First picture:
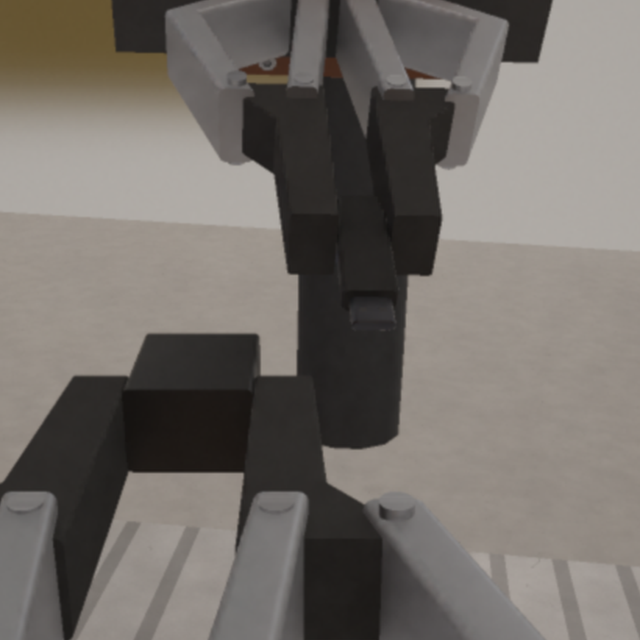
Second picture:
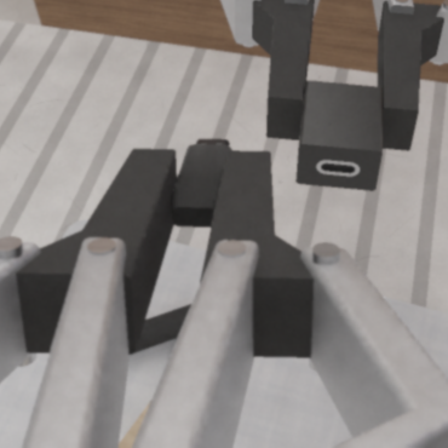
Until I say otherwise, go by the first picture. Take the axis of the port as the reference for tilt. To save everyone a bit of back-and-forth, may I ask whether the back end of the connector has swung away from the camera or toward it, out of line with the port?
Toward
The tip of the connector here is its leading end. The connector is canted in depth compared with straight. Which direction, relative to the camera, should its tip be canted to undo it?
Toward the camera
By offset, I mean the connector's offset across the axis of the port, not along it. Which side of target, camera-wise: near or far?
Near.
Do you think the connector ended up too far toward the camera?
Yes
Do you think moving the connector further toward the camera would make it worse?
Yes
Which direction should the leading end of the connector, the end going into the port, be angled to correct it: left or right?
left
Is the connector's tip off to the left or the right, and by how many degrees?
The right, 4°
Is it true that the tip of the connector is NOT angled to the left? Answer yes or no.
yes
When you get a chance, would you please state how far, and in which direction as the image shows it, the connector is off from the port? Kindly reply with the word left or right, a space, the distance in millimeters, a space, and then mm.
right 30.8 mm
